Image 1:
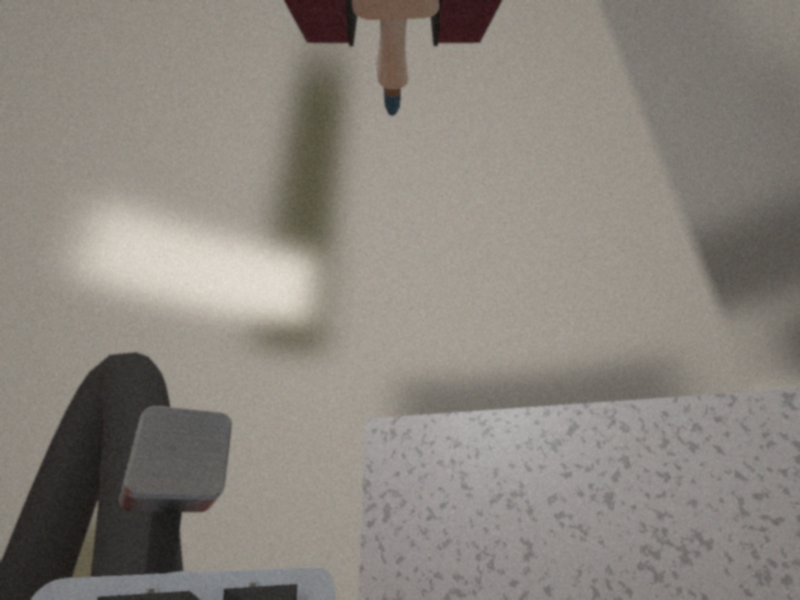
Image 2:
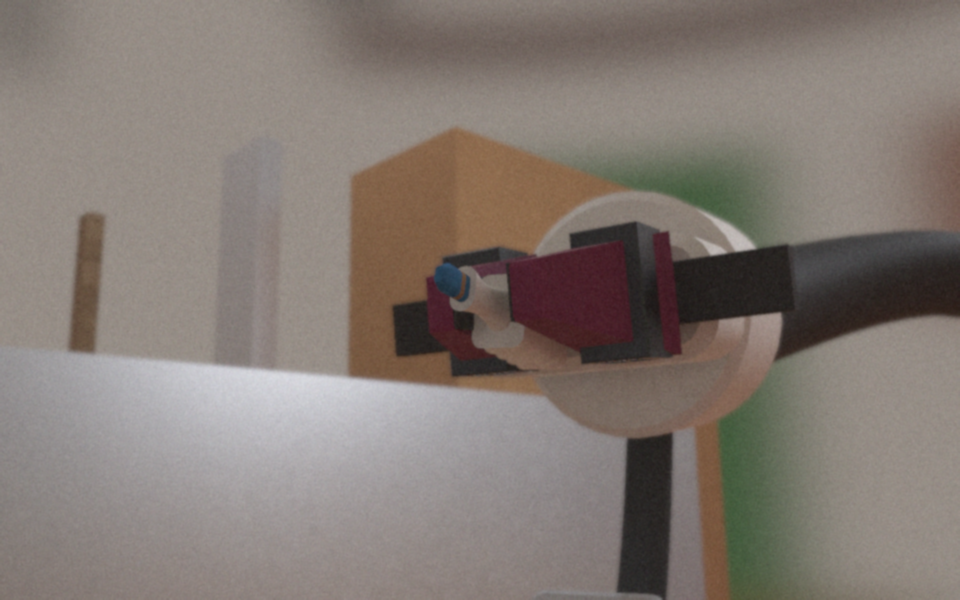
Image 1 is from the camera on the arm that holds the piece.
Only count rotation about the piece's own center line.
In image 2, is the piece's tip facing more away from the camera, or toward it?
toward
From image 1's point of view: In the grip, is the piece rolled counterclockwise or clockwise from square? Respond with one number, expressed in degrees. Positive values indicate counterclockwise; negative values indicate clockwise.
4
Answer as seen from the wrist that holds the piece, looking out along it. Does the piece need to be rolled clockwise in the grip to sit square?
yes
